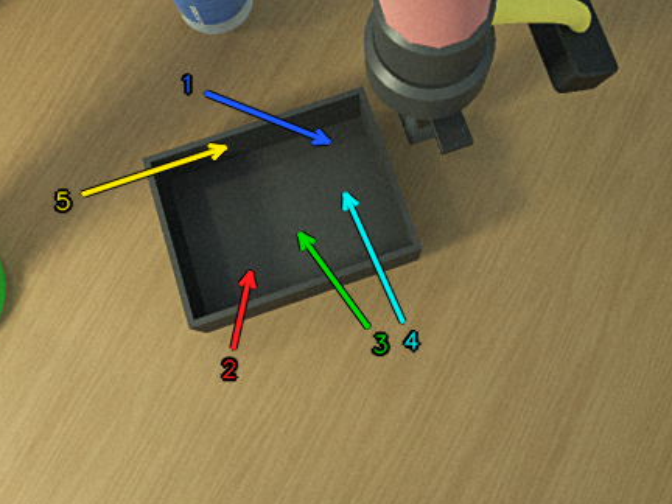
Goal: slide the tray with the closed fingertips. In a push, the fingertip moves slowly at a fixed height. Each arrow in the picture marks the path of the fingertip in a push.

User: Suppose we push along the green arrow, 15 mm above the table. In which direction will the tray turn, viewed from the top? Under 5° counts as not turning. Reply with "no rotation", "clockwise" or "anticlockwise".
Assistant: no rotation
